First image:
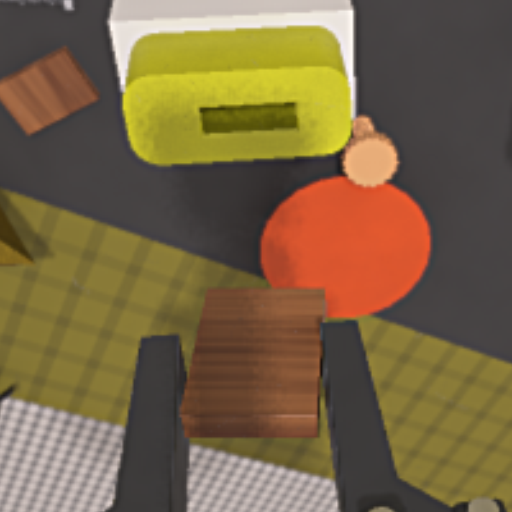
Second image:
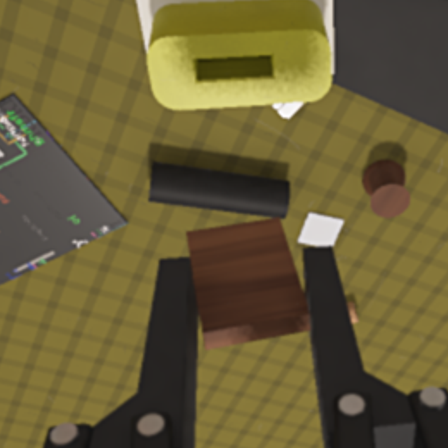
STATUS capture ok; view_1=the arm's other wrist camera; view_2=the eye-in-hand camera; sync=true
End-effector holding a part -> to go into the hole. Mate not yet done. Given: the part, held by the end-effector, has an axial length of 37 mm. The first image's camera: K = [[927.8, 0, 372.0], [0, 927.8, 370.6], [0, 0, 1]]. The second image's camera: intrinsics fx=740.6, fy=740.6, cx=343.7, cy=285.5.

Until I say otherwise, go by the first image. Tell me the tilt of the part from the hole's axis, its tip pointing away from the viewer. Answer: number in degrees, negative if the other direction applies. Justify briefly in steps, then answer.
If it were straight, the part would be seen about 38° from end-on
It's seen about 39° from end-on
Its rear end leans 39 - 38 = 1° away from the viewer, so its tip points toward the viewer
So: -1
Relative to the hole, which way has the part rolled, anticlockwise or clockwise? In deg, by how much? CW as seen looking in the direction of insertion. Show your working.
Across its tip, its midline runs from (208, 298) to (325, 298)
Matched to the hole, that would run from (208, 298) to (325, 298)
So it's rolled about 0°
So: 0°
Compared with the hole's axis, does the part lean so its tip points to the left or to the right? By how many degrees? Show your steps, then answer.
Tip at (267, 298)
30 mm back along its center line: (253, 400)
If it were straight, that would be at (274, 399)
The difference has a component of 21.1 px to the left
At about 5.53 px/mm, that's 21.1 / 5.53 = 3.8 mm
Its rear end leans asin(3.8 / 30) = 7° that way, so its tip points to the right
So: 7° right
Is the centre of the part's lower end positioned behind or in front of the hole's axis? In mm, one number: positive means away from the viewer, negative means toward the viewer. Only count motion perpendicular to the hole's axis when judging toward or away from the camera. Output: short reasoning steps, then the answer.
The first image: tip at (267, 298), hole at (249, 119)
The second image: tip at (234, 232), hole at (234, 68)
Let g be the gap along the axis, d the offset away from the first image's camera, and s the offset to the right in the first image
s ≈ 1.6 mm
In the first image it looks 35.7 mm out along the axis: 0.45 g + 0.89 d - 0.01 s = 35.7
In the second image it looks 40.6 mm out along the axis: 0.44 g - 0.9 d + 0.03 s = 40.6
Solving: g = 85.7 mm, d = -3.2 mm
So: -3.2
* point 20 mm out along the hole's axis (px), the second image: (235, 97)
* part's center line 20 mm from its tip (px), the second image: (246, 283)
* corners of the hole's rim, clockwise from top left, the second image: (193, 60), (271, 55), (273, 77), (197, 81)
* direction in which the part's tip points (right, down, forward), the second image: [-0.25, -0.65, 0.72]
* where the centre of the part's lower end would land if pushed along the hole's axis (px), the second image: (230, 78)
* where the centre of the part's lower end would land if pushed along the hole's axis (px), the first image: (254, 107)
